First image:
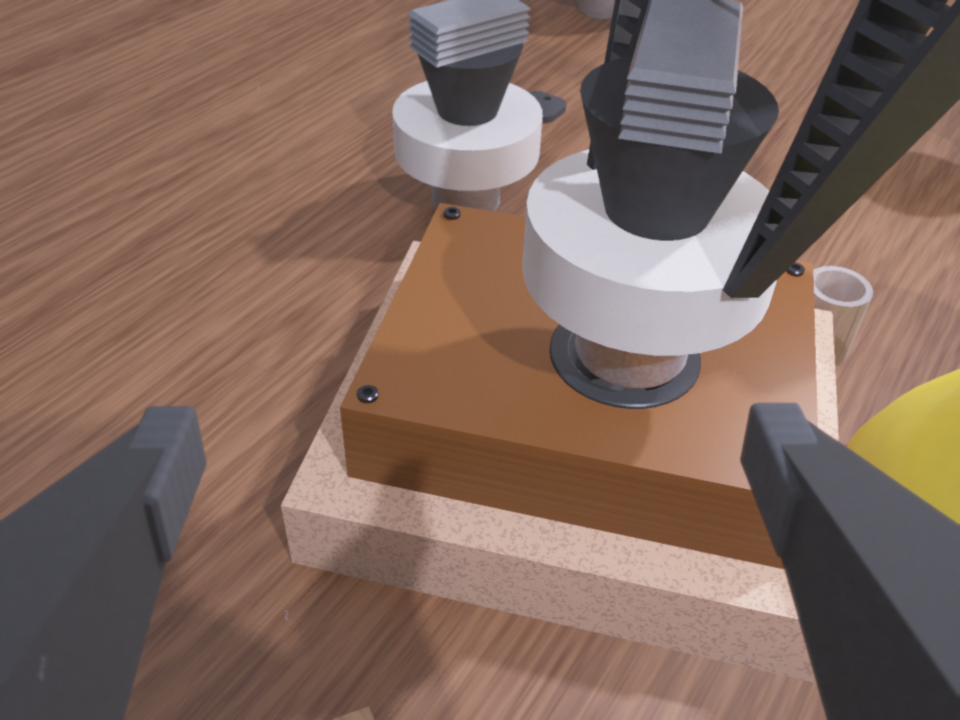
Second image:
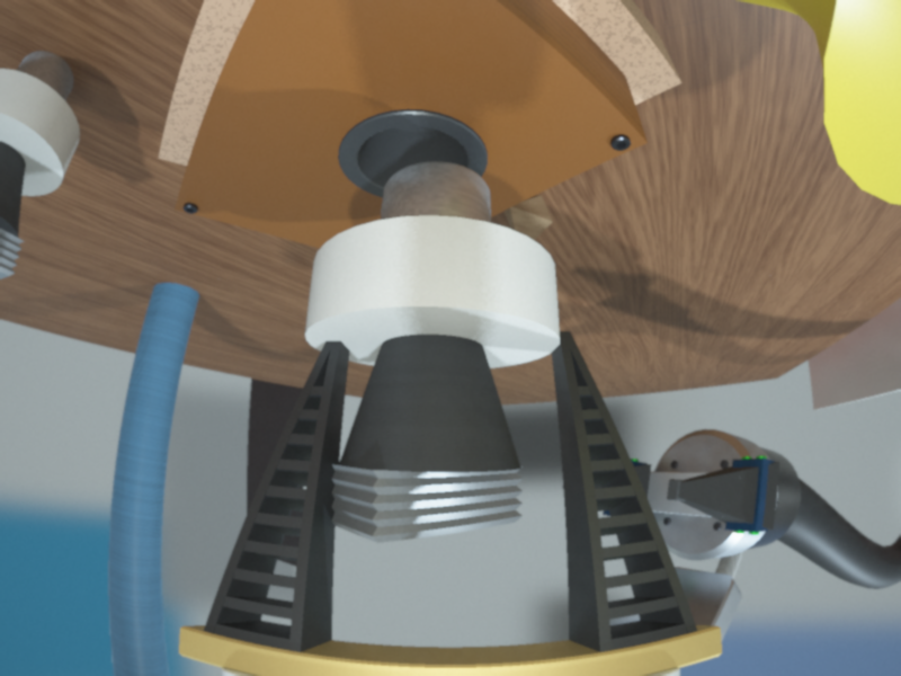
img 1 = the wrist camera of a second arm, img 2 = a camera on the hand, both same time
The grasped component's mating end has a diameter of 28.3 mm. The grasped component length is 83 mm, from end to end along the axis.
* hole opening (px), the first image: (625,350)
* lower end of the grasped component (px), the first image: (630,351)
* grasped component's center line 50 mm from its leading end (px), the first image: (662,180)
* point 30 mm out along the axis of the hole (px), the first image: (641,260)
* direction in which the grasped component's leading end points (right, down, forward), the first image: [-0.03, 0.74, 0.68]
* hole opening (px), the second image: (412,163)
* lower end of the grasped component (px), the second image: (436,192)
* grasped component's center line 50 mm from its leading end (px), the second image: (431,380)
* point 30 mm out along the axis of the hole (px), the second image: (407,265)
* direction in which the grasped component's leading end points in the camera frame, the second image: [0.01, -0.97, 0.26]
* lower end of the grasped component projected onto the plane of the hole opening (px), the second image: (437,171)
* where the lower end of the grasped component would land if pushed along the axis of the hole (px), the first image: (626,370)
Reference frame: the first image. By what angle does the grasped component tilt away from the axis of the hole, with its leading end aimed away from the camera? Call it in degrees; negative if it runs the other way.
-1
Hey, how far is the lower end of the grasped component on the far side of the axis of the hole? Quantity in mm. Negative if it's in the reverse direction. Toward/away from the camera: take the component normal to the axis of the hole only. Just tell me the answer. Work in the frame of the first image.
-7.4
